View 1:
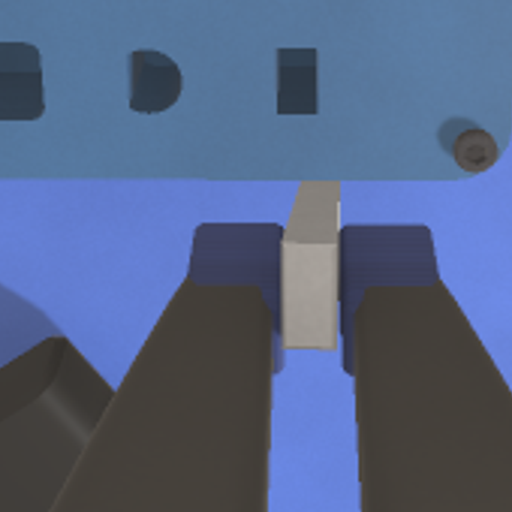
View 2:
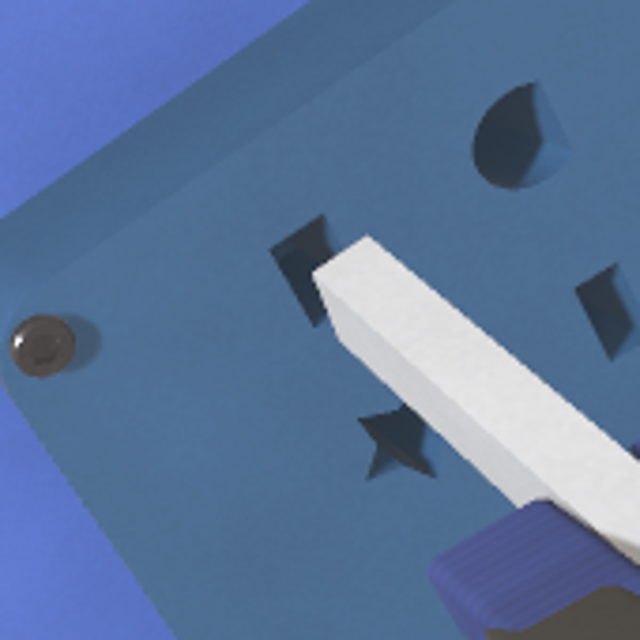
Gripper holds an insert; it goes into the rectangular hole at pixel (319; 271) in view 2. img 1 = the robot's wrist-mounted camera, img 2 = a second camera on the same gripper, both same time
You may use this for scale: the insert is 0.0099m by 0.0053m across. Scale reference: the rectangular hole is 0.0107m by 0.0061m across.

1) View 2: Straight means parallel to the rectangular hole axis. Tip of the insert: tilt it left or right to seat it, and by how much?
Right by 14°
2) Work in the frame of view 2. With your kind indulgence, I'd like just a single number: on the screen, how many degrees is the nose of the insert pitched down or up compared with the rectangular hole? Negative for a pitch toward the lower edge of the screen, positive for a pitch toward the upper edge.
+16°
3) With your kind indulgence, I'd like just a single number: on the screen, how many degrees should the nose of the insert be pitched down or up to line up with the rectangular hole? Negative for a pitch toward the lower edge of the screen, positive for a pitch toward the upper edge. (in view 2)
-16°
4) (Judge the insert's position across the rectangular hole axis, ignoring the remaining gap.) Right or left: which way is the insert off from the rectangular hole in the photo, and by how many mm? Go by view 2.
Left, 8.4 mm
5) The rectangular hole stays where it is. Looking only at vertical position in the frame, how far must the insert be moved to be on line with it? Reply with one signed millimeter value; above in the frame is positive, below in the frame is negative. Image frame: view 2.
-5.3 mm
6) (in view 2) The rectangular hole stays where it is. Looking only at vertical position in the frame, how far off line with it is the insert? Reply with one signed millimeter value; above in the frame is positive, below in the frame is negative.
+5.3 mm
